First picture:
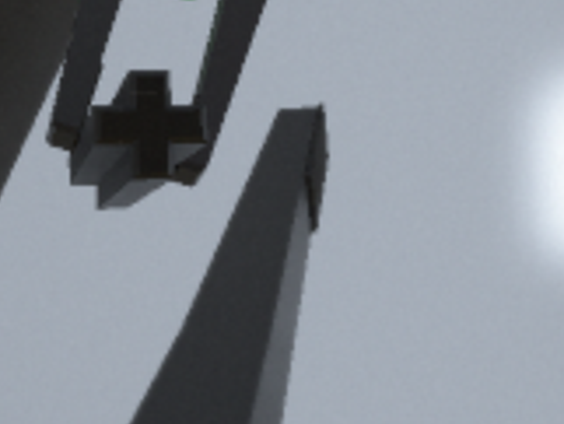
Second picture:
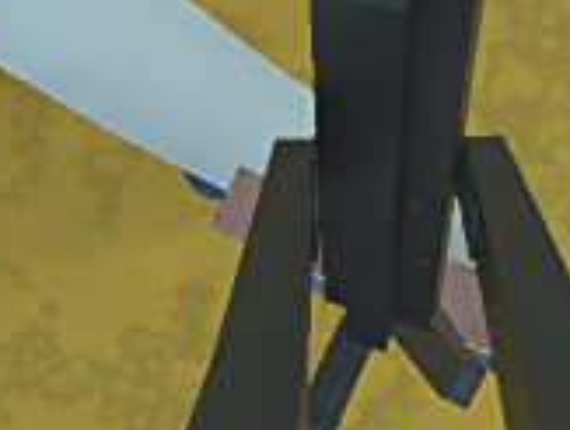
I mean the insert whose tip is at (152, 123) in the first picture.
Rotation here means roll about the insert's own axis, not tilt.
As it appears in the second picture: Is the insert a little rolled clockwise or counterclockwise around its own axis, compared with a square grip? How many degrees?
Clockwise, 19 degrees
